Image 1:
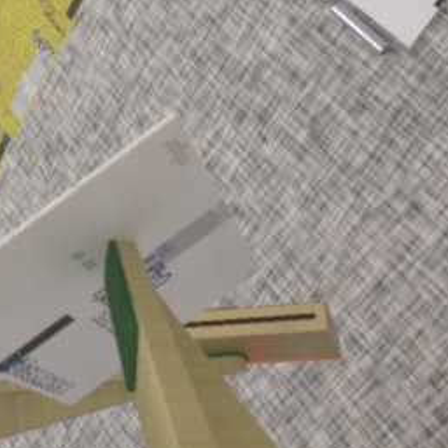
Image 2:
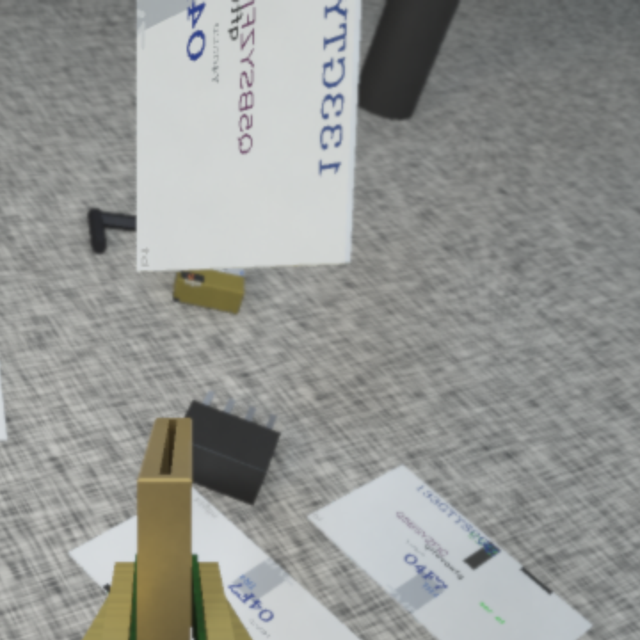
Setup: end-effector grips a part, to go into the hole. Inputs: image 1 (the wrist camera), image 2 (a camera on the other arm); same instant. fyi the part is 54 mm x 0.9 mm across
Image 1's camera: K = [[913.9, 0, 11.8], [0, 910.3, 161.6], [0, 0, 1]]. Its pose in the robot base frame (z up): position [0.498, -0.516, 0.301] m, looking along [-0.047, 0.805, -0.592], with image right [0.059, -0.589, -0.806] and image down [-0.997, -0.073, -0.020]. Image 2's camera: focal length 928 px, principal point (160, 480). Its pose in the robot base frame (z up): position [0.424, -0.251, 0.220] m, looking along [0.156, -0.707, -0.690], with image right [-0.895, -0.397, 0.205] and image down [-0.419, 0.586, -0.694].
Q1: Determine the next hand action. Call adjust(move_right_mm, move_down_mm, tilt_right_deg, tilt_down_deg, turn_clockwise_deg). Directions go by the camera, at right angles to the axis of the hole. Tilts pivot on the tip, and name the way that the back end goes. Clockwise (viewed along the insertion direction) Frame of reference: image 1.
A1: adjust(4.4, -8.3, 0, 0, 32)
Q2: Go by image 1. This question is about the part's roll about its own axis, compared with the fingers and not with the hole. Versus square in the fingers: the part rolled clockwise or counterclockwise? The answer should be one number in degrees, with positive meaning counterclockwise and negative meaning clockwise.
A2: 32
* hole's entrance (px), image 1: (204, 323)
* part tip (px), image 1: (164, 336)
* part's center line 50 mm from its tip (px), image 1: (99, 282)
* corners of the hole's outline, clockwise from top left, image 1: (104, 328), (311, 313), (312, 319), (104, 333)
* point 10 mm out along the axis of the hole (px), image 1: (196, 315)
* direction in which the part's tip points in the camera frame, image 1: [0.38, 0.36, 0.85]
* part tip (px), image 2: (226, 268)
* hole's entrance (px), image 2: (169, 442)
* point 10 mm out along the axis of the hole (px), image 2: (170, 379)
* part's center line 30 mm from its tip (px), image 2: (229, 54)
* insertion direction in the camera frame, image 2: [0.00, 0.98, 0.20]
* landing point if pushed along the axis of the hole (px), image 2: (223, 446)
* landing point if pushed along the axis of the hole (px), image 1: (189, 357)
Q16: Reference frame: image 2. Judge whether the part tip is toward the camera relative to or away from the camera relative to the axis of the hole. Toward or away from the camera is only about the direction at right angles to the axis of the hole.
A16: toward
